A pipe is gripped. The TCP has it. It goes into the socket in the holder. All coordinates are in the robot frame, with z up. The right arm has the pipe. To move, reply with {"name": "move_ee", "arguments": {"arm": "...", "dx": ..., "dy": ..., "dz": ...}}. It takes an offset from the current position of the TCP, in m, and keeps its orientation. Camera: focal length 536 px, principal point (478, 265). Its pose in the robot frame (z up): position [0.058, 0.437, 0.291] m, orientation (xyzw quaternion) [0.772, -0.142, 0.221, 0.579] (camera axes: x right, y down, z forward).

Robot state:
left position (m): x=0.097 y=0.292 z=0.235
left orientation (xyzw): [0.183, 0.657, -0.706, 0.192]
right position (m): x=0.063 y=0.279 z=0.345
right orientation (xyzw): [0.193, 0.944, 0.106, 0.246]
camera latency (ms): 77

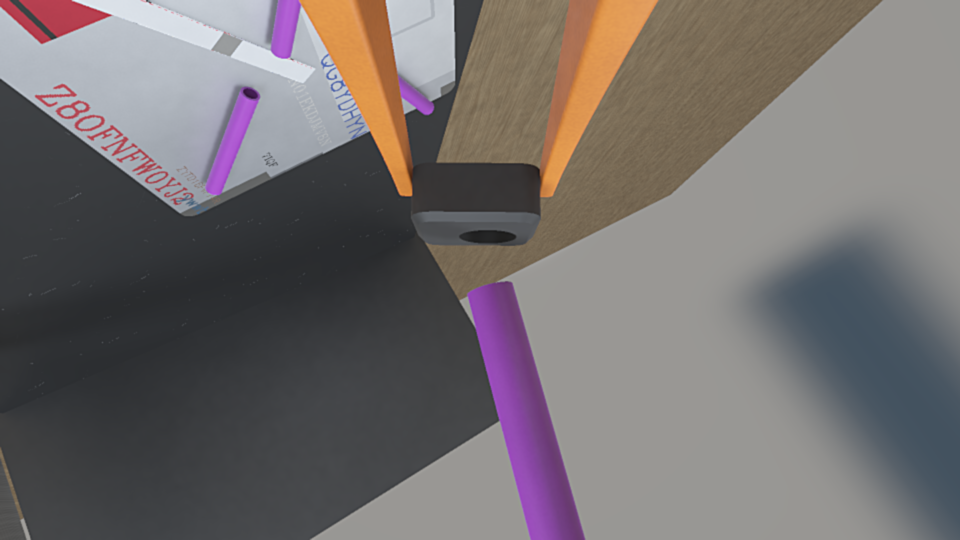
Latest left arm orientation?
[0.183, 0.657, -0.706, 0.192]
